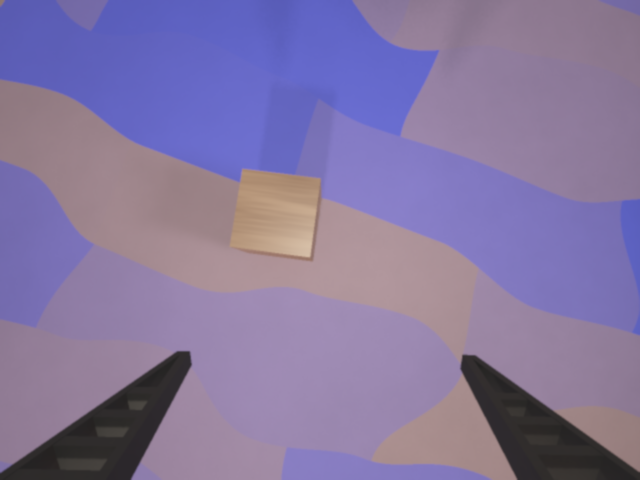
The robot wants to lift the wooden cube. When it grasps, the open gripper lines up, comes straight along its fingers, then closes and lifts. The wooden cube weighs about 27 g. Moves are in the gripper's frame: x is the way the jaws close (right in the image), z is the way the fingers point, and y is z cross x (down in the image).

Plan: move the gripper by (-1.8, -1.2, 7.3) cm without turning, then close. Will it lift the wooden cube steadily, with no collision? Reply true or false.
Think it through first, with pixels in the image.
Open fingertips: (208, 238) and (371, 240)
Their height above the table: 2.1 cm
Way in: clear.
The fingers overlap it by 1.7 cm from their tips.
Width at the pads: 3.4 cm
Once gripped, the pads press on it head-on.
Weight: about 27 g
Center of mass: (280, 219)
The pads can hold that.
Answer: true

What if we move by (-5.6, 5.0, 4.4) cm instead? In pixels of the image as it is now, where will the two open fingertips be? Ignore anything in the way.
(120, 384) and (288, 387)

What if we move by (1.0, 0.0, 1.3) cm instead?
(237, 333) and (479, 336)

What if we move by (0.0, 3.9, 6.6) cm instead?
(249, 339) and (402, 341)
